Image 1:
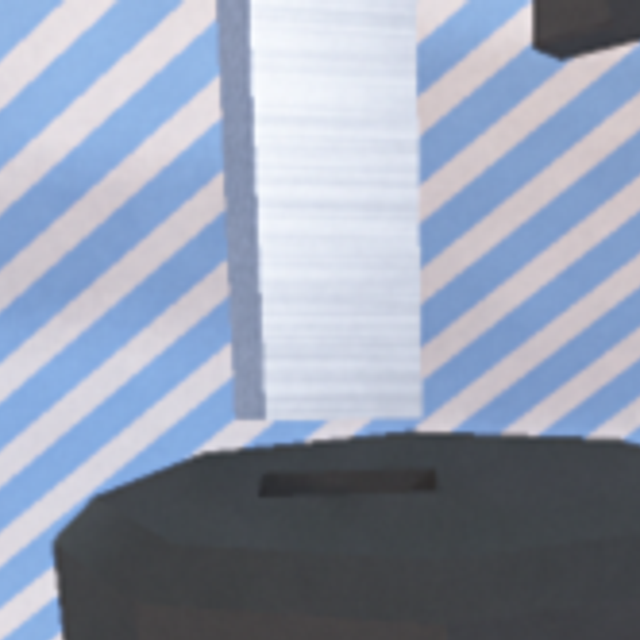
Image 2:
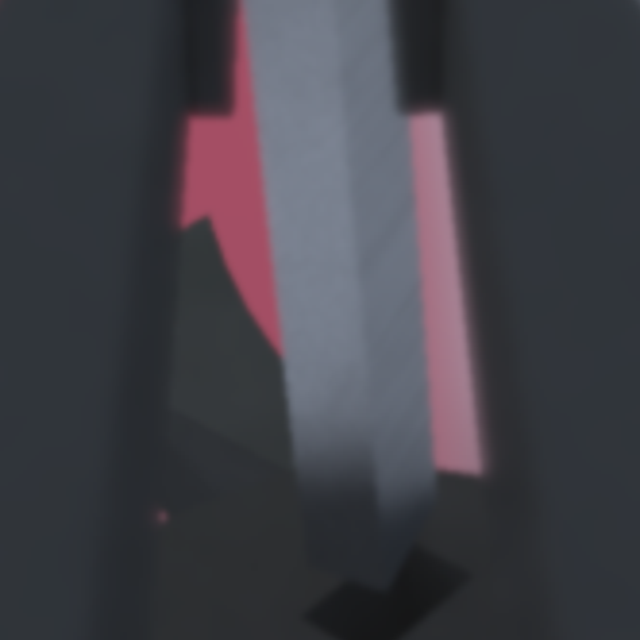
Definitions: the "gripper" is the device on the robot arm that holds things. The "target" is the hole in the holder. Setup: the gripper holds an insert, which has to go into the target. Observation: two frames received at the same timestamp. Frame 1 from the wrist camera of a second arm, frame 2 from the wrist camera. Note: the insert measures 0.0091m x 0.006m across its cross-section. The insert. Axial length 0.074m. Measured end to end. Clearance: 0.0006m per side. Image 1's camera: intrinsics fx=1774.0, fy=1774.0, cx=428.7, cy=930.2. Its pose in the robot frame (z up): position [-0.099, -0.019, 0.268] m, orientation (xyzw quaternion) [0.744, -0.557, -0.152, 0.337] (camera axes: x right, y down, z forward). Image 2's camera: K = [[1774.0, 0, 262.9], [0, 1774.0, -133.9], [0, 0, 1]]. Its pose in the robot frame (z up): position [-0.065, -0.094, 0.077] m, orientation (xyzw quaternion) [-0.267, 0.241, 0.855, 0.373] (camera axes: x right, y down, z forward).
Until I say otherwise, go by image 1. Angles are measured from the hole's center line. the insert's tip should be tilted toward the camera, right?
no

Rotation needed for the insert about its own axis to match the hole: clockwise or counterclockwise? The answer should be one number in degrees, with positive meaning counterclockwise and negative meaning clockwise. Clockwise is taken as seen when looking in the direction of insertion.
-20

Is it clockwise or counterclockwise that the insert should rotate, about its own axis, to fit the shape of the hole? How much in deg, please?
clockwise, 20 degrees

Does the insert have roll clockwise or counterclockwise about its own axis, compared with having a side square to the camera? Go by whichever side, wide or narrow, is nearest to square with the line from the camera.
counterclockwise

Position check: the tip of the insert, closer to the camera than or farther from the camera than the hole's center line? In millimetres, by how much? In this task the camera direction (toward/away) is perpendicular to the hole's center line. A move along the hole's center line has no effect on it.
closer, 2 mm

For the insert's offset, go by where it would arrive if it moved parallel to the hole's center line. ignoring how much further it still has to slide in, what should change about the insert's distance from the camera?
make it farther
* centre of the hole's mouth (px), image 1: [349, 482]
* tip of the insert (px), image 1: [327, 418]
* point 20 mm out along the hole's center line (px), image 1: [333, 102]
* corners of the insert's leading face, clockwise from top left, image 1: [234, 419], [383, 416], [421, 417], [266, 420]
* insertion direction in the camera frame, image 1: [0.02, 0.91, 0.42]
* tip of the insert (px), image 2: [373, 532]
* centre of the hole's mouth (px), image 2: [387, 596]
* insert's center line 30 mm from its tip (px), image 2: [340, 175]
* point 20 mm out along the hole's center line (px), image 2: [340, 351]
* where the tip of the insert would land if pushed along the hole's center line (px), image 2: [382, 577]
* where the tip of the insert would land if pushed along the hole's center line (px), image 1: [330, 488]

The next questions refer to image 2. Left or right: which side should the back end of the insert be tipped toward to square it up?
Left

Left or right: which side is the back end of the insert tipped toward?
Right
